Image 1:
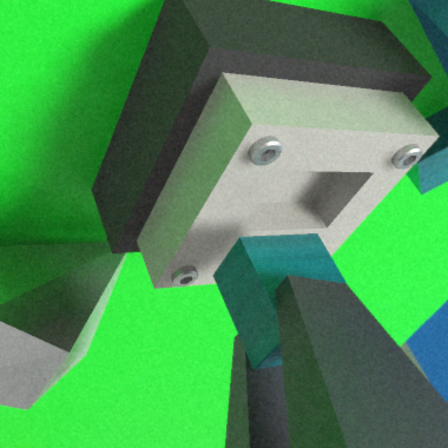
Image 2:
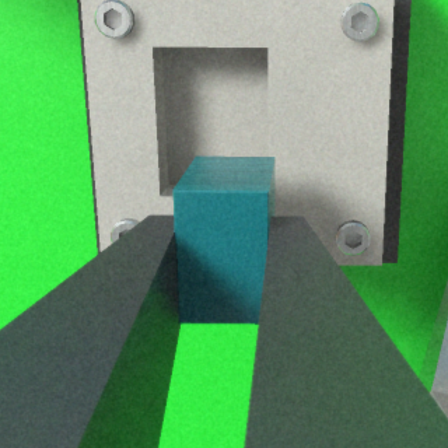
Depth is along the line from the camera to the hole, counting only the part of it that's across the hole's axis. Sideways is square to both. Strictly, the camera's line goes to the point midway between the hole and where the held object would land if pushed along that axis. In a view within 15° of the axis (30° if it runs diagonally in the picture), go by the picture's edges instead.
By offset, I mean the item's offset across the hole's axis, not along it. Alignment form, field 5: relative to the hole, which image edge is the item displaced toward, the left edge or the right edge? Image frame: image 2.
Right edge
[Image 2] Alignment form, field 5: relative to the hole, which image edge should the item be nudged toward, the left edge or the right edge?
Left edge
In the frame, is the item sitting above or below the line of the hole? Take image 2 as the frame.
Below
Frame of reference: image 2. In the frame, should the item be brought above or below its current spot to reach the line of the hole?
Above
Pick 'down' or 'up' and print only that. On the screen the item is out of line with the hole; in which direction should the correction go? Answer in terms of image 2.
up
